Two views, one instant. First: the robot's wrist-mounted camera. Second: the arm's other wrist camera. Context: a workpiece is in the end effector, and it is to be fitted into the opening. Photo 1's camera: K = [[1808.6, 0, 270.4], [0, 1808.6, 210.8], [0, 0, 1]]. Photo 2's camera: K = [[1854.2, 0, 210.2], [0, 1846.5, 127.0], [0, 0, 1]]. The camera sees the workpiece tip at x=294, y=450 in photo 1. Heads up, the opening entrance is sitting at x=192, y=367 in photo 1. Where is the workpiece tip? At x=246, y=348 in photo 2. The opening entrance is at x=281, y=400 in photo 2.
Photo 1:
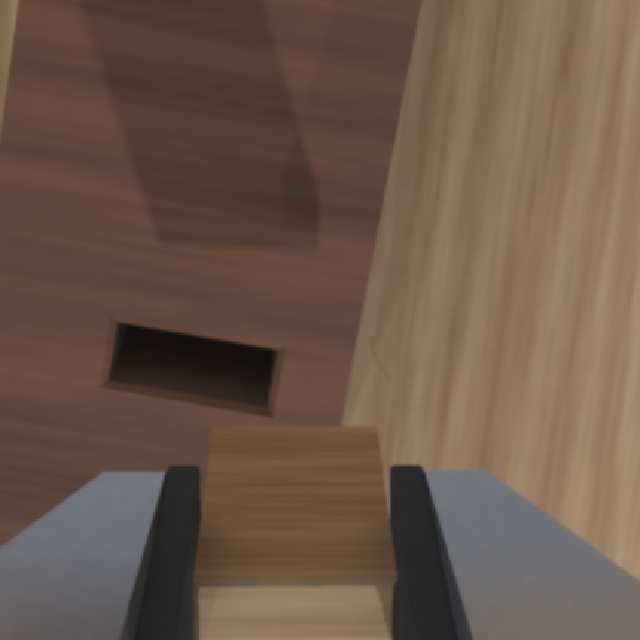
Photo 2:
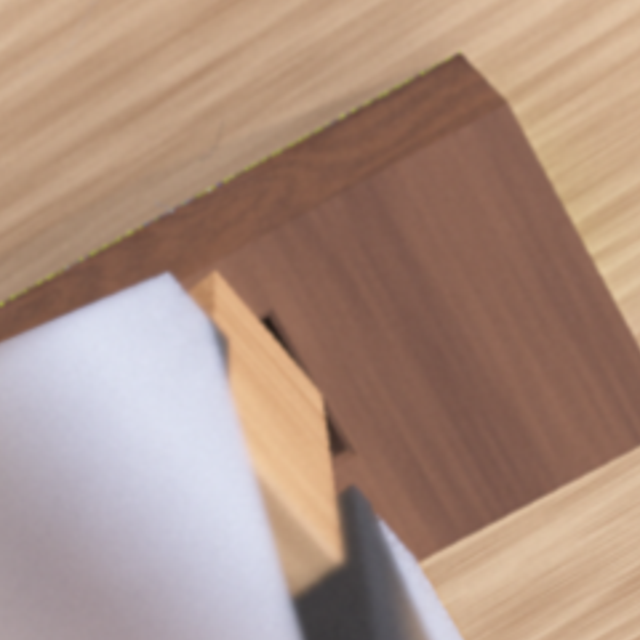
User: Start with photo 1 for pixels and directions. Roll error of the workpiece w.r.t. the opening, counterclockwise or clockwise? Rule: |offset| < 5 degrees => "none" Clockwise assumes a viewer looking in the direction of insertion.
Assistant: Counterclockwise
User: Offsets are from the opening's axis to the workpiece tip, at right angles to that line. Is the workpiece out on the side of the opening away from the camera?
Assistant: Yes
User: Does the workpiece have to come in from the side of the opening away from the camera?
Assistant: Yes
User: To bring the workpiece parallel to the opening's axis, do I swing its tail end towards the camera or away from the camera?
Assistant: Away
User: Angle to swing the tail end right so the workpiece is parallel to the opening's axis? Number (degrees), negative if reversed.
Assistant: -1
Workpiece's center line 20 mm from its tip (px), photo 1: x=295, y=540
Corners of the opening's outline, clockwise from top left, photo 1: x=116, y=324, x=278, y=351, x=267, y=410, x=107, y=382
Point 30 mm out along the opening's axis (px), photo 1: x=163, y=493
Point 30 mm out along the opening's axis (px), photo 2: x=306, y=537
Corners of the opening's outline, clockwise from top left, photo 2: x=213, y=347, x=269, y=317, x=348, y=453, x=293, y=482
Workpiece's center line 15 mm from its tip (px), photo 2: x=248, y=412
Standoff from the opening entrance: 13 mm
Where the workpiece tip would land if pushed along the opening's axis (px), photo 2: x=240, y=302
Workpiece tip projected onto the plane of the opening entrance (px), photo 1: x=297, y=399
